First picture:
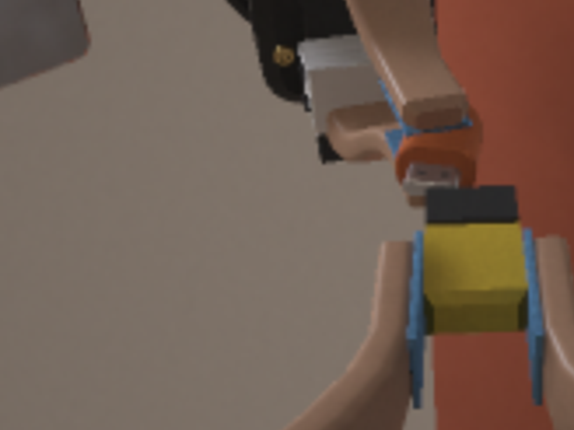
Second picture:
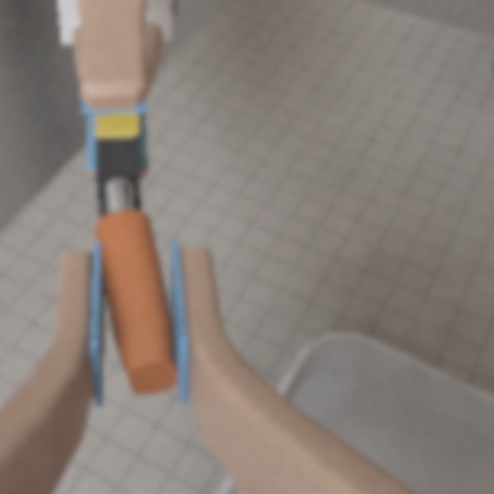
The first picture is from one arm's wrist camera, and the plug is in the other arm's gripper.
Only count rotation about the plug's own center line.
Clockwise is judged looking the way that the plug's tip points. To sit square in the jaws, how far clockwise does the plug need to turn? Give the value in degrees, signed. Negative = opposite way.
6
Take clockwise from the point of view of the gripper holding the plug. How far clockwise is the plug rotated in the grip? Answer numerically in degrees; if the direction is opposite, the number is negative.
-6
